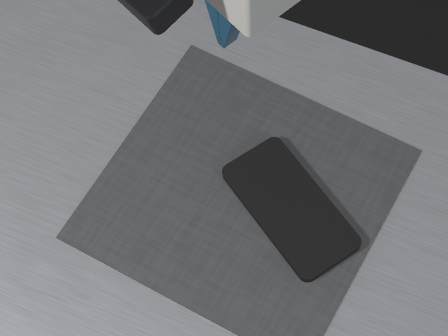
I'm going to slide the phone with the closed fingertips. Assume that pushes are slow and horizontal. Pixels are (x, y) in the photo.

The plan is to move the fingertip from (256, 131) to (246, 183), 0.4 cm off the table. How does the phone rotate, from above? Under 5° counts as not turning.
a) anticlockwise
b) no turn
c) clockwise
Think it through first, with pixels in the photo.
In the photo, it goes mostly down.
The center of mass is at (290, 207).
The push's line passes left of the center of mass.
Pushing down, left of the center of mass, turns it counterclockwise.
Answer: a
